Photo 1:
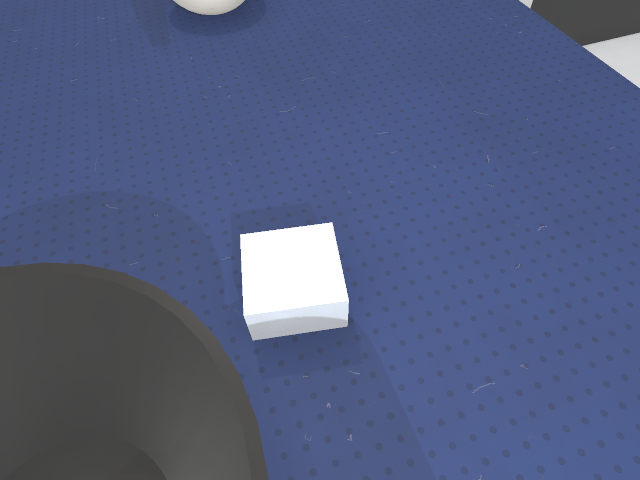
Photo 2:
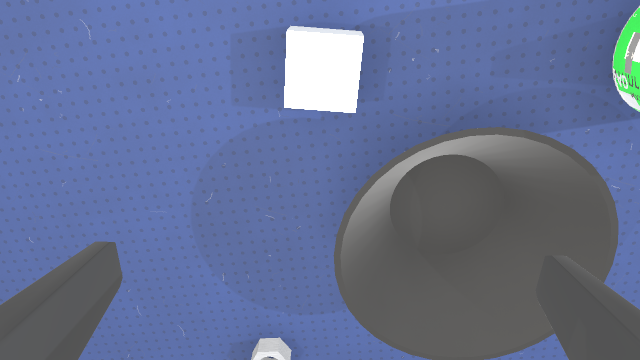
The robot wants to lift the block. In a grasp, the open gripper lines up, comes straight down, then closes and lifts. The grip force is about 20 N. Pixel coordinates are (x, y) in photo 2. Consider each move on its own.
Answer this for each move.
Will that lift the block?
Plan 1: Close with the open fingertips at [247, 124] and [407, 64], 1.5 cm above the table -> Yes.
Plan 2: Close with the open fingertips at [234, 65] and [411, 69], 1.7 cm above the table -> Yes.
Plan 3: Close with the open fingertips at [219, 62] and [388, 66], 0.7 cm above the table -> Yes.
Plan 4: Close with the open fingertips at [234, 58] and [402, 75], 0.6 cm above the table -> Yes.
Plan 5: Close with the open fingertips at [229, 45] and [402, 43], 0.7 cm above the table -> Yes.
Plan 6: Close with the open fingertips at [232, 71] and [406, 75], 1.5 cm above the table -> Yes.
